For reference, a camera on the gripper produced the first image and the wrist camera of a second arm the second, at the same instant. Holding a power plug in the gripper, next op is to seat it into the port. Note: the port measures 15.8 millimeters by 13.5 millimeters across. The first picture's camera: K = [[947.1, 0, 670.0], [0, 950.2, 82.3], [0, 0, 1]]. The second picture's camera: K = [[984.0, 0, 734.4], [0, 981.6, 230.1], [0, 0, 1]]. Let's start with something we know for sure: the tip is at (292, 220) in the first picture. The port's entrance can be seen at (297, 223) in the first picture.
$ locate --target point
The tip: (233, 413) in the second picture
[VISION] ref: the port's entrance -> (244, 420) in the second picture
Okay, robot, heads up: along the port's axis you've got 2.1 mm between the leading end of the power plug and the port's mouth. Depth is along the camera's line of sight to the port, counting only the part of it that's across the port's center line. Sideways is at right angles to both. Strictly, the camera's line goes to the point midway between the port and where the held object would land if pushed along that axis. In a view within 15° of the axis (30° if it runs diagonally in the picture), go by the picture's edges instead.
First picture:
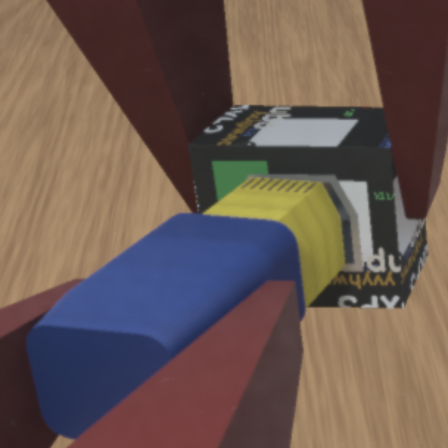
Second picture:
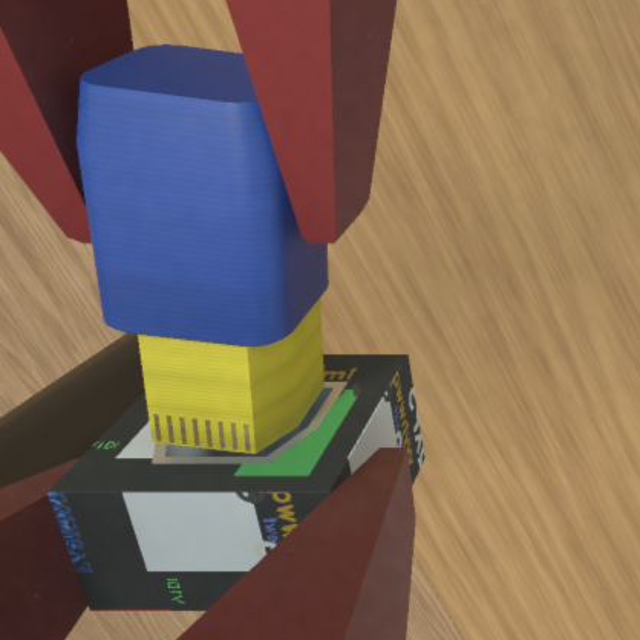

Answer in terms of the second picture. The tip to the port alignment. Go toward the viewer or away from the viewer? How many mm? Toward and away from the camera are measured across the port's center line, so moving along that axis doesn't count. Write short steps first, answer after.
The second picture: tip at (233, 413), port at (244, 420)
The first picture: tip at (292, 220), port at (297, 223)
Let g be the gap along the axis, d the offset away from the second picture's camera, and s the offset to the right in the second picture
s ≈ -0.9 mm
In the second picture it looks 1.1 mm out along the axis: 0.85 g + 0.52 d = 1.1
In the first picture it looks -0.9 mm across the axis (right is positive): 0.94 d - 0.35 s = -0.9
Solving: g = 2.1 mm, d = -1.3 mm
=> 1.3 mm away
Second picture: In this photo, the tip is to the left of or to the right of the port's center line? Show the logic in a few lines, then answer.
Tip at (233, 413), port at (244, 420)
Gap along the axis ≈ 2.1 mm
Pushed straight in, it lands at (236, 428)
Its miss has a component of 9.1 px to the left
Scale that way ≈ 9.95 px/mm
Offset = 9.1 / 9.95 = 0.9 mm
=> Left
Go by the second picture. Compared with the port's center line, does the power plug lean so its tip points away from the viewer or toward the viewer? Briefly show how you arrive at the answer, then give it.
If it were straight, the power plug would be seen about 59° from end-on
It's seen about 55° from end-on
Its rear end leans 59 - 55 = 4° toward the viewer, so its tip points away from the viewer
=> Away
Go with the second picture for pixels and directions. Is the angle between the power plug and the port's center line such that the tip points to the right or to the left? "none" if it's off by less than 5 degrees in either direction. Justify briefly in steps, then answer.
Tip at (233, 413)
30 mm back along its center line: (210, 167)
If it were straight, that would be at (169, 164)
The difference has a component of 38.8 px to the right
At about 11.33 px/mm, that's 38.8 / 11.33 = 3.4 mm
Its rear end leans asin(3.4 / 30) = 7° that way, so its tip points to the left
=> Left
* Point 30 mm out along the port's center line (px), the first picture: (207, 340)
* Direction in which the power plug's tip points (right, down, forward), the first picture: [0.12, -0.31, 0.94]
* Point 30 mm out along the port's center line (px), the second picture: (183, 177)
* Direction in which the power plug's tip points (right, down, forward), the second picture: [-0.14, 0.90, 0.42]
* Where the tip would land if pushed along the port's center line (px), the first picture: (297, 213)
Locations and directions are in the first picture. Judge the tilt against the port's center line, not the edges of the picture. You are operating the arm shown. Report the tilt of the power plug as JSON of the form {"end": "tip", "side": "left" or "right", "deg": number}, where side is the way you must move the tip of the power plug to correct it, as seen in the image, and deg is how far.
{"end": "tip", "side": "left", "deg": 6}
